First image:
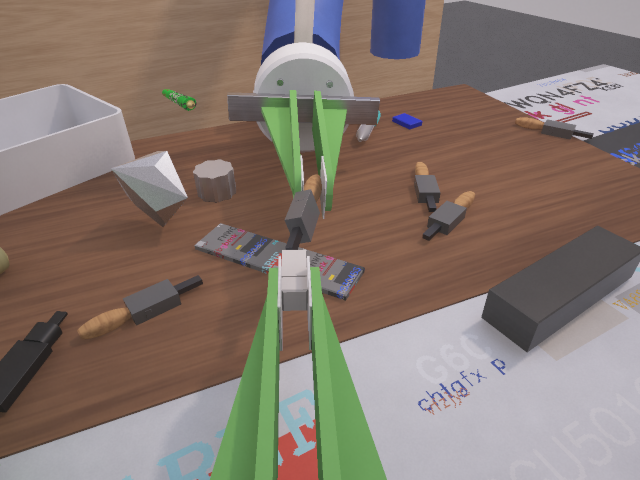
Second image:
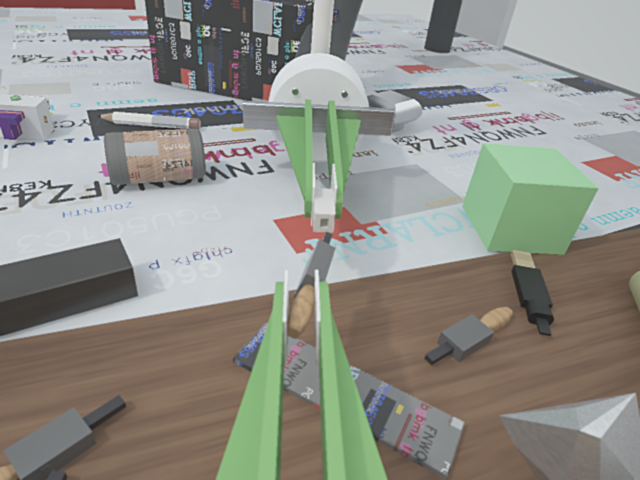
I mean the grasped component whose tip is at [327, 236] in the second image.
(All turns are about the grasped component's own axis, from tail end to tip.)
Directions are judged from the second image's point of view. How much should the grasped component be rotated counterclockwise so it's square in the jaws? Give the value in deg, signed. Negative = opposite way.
22
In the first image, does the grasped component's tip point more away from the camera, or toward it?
Toward
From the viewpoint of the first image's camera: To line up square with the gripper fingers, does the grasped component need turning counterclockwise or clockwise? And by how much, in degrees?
Clockwise, 22 deg
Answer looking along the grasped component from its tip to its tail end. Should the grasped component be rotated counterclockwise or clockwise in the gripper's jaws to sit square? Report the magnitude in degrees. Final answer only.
Clockwise, 22 deg
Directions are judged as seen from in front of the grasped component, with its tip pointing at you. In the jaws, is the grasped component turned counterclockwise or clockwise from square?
Counterclockwise
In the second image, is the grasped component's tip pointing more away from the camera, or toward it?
Away
